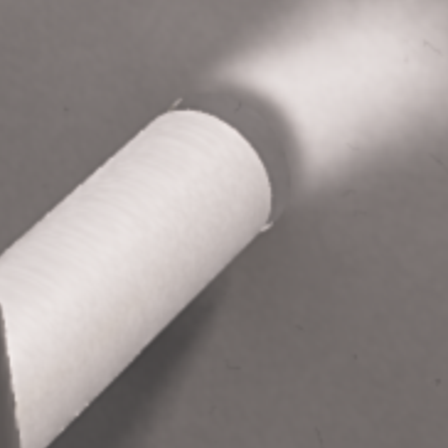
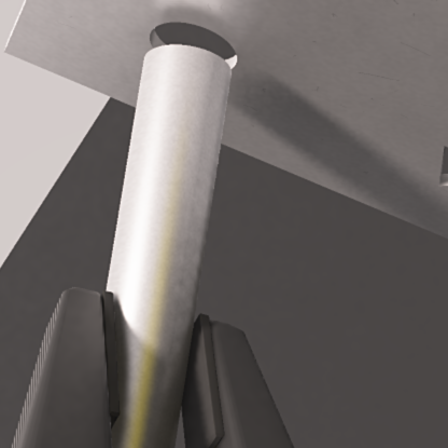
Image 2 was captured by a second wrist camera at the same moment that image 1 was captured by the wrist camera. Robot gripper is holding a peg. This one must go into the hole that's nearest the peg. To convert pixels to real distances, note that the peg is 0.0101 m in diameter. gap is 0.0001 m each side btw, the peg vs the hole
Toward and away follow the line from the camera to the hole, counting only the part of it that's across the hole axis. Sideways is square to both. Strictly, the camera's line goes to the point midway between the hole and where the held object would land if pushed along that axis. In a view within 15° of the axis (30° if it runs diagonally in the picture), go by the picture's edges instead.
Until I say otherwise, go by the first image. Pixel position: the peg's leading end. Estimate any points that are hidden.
[204, 178]
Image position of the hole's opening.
[220, 165]
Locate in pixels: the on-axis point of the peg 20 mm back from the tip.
[36, 336]
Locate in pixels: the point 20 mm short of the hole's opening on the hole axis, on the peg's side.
[61, 287]
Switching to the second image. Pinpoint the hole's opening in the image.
[193, 49]
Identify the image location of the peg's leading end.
[187, 66]
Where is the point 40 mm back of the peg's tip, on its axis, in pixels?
[133, 411]
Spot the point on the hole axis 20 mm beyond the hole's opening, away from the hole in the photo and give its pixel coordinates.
[146, 209]
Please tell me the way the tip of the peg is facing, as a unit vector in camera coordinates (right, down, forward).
[0.15, -0.98, 0.15]
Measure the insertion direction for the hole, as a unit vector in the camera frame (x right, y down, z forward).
[0.26, -0.95, 0.19]
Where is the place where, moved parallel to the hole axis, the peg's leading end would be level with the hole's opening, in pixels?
[192, 49]
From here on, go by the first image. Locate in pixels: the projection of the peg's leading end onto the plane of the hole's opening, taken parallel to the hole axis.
[221, 165]
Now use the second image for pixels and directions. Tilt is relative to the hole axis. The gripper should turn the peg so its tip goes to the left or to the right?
So the tip goes to the right.
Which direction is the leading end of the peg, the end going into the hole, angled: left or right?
left
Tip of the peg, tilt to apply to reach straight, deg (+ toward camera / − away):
-2°
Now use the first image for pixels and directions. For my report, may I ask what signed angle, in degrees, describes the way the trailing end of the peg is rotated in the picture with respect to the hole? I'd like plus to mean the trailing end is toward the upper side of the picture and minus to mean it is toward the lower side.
-4°
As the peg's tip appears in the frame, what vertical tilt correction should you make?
Tip tilted down
